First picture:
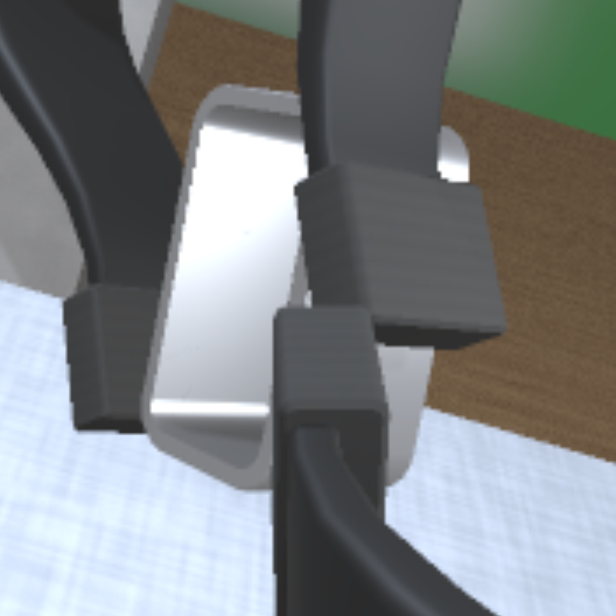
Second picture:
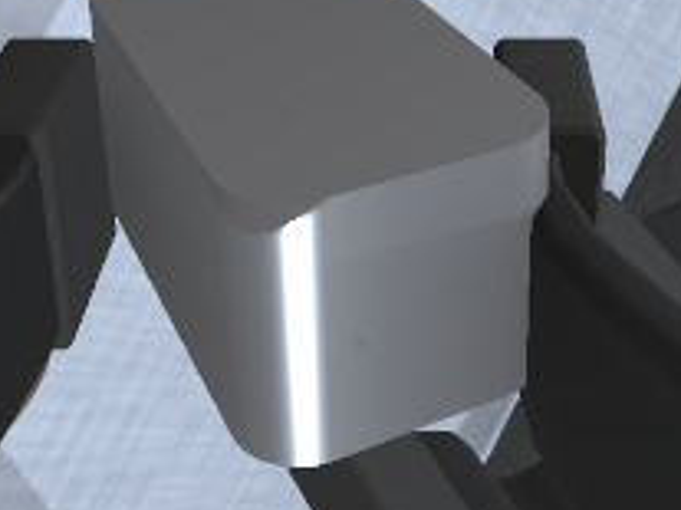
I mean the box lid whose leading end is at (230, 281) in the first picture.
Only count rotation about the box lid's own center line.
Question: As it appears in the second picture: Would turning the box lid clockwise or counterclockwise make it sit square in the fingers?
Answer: clockwise
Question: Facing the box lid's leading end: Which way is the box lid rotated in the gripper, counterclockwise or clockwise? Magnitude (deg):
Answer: 28 degrees clockwise
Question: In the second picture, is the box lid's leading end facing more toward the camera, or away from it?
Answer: away
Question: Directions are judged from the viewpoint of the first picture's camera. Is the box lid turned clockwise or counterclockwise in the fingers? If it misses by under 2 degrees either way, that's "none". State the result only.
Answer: clockwise
